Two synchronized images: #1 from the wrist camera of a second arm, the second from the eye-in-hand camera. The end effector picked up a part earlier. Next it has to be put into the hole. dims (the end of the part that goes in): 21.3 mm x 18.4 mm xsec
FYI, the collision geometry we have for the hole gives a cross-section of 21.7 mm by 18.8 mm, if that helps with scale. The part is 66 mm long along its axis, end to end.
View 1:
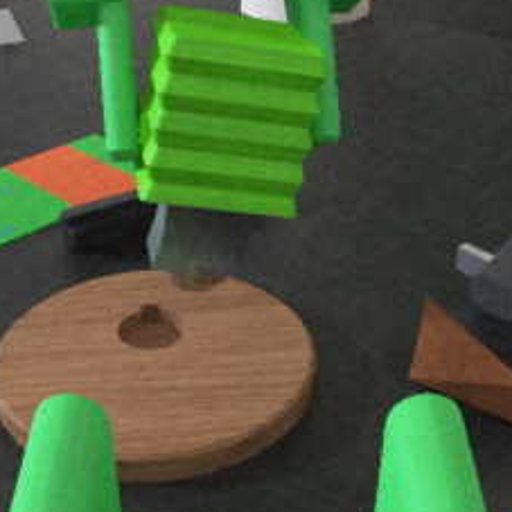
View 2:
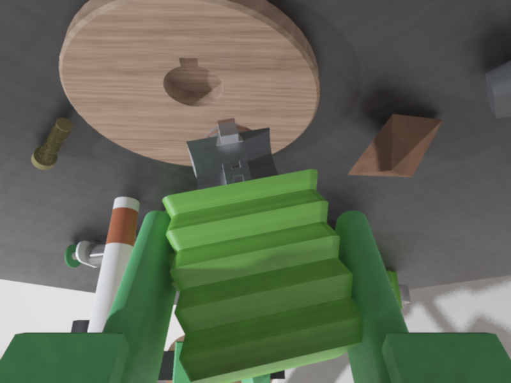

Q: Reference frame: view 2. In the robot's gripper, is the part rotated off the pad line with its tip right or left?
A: Left
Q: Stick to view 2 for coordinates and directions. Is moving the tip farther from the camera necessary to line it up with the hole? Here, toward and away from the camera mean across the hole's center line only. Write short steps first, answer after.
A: View 2: tip at (226, 135), hole at (193, 87)
View 1: tip at (191, 280), hole at (152, 329)
Let g be the gap along the axis, d the offset away from view 2's camera, and s the offset to the right in view 2
s ≈ 11.1 mm
In view 2 it looks 12.8 mm out along the axis: 0.76 g + 0.65 d - 0.04 s = 12.8
In view 1 it looks 11.5 mm out along the axis: 0.83 g - 0.55 d - 0.06 s = 11.5
Solving: g = 15.9 mm, d = 1.8 mm
Answer: No
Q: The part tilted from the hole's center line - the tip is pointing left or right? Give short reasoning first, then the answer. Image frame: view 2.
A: Tip at (226, 135)
50 mm back along its center line: (261, 297)
If it were straight, that would be at (219, 304)
The difference has a component of 39.6 px right
At about 4.06 px/mm, that's 39.6 / 4.06 = 9.8 mm
Its back end leans asin(9.8 / 50) = 11° that way, so its tip points left
Answer: Left
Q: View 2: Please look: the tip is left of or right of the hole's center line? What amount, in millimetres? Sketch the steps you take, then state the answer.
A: Tip at (226, 135), hole at (193, 87)
Gap along the axis ≈ 15.9 mm
Pushed straight in, it lands at (228, 94)
Its miss has a component of 35.1 px right
Scale that way ≈ 3.15 px/mm
Offset = 35.1 / 3.15 = 11.1 mm
Answer: 11.1 mm right
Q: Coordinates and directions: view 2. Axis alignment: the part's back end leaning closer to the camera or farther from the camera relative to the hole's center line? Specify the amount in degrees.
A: 5° closer
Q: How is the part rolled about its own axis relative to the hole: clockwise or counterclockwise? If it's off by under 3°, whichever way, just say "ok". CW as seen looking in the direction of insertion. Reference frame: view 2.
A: ok
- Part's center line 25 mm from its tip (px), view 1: (208, 190)
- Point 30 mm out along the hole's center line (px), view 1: (145, 229)
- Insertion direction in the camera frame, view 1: [0.01, 0.82, 0.57]
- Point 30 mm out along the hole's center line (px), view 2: (185, 170)
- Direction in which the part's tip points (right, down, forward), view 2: [-0.21, -0.86, 0.47]
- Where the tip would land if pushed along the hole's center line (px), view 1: (193, 332)
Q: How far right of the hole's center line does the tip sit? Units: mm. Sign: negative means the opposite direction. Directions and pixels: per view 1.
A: 10.9
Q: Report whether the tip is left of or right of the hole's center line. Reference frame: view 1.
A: Right
